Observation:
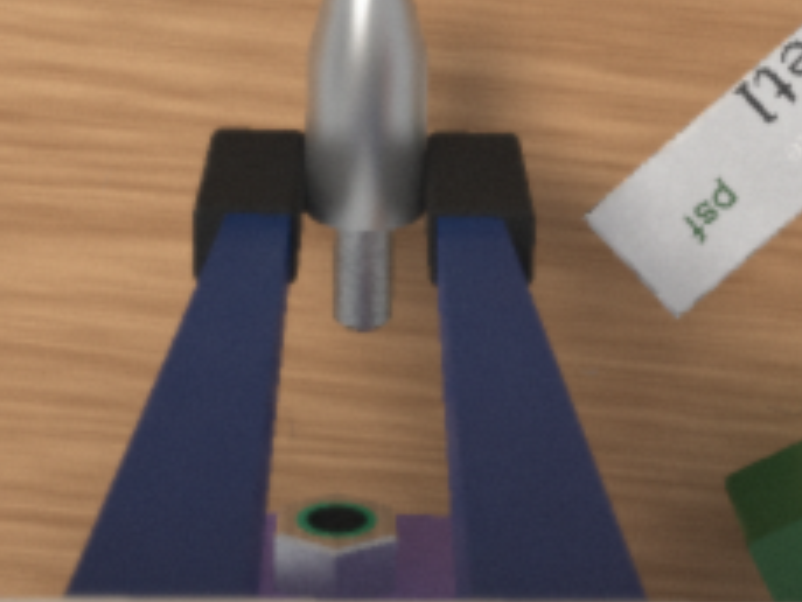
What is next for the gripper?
Tilt the grasped connector's rear end 3 deg to the far side, pivoting on its leading end. Move the grasped connector 2 mm left and 4 mm to the near side. Then push it straight in.

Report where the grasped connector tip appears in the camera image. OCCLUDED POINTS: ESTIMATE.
[362, 323]

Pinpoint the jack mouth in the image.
[336, 519]

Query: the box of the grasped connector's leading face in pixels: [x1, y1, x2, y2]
[341, 315, 383, 331]

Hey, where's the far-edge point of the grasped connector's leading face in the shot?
[362, 315]

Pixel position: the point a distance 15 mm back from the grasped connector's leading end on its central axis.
[365, 167]

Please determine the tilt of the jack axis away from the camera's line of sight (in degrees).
65

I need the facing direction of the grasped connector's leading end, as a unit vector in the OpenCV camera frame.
[-0.03, 0.98, 0.22]

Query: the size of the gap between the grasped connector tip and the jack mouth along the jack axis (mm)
17

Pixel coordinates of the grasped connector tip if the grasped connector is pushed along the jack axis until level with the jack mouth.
[357, 502]

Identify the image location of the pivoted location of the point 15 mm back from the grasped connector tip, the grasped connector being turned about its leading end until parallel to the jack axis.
[366, 164]

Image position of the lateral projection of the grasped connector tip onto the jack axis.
[341, 337]
